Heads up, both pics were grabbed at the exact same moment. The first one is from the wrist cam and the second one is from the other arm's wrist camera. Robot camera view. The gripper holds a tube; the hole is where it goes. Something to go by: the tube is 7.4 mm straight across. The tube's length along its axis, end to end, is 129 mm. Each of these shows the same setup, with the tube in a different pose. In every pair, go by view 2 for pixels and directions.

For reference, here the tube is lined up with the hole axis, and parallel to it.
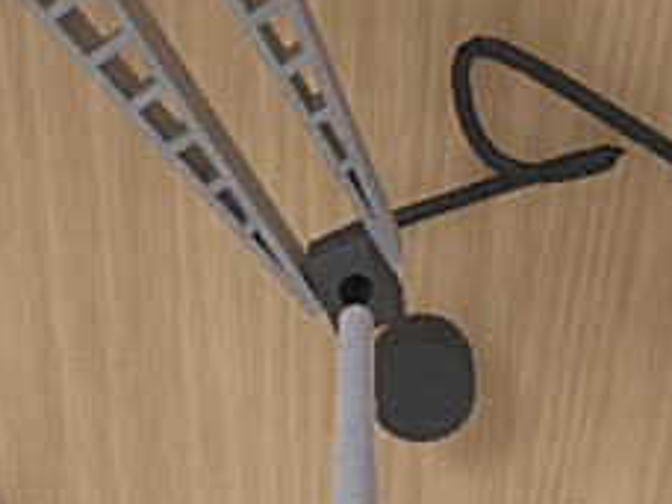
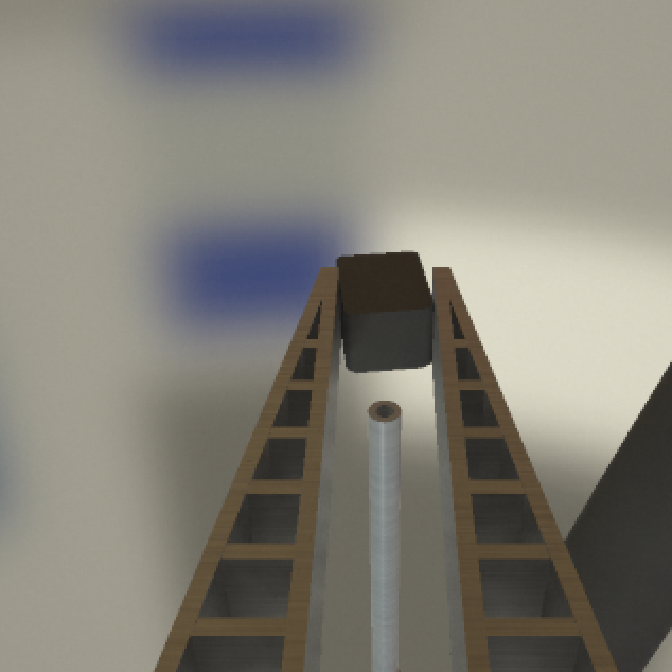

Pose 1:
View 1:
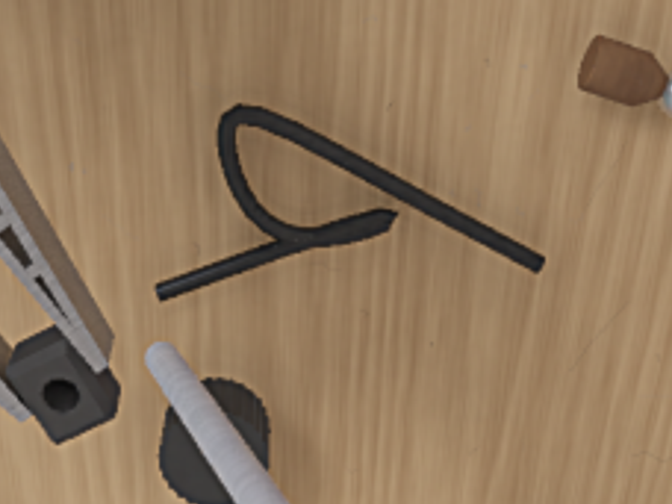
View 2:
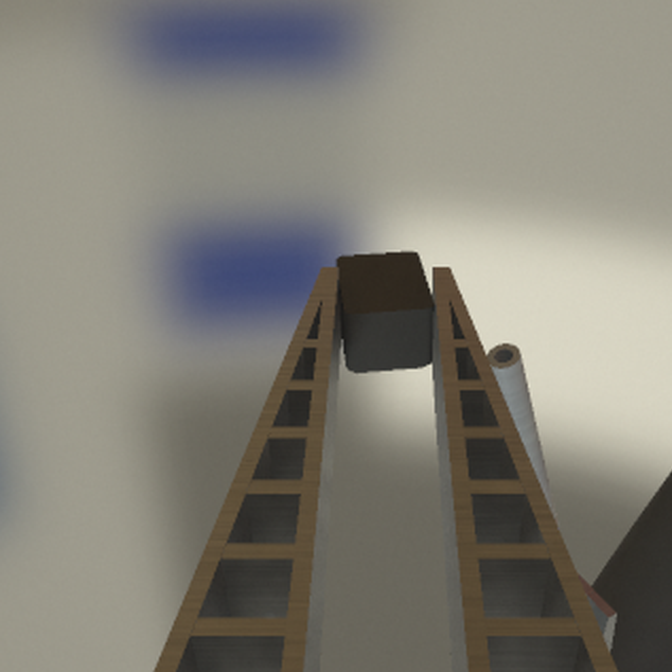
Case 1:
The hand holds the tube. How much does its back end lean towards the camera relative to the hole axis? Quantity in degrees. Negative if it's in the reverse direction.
-8.0
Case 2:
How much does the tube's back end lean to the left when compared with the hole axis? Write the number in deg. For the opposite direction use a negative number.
-14.1
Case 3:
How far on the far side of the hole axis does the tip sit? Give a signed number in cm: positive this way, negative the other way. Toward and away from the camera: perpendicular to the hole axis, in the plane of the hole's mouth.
0.57
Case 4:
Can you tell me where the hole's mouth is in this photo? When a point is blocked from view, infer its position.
(384, 346)
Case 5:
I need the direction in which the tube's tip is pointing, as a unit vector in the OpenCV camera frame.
[-0.25, -0.71, -0.66]
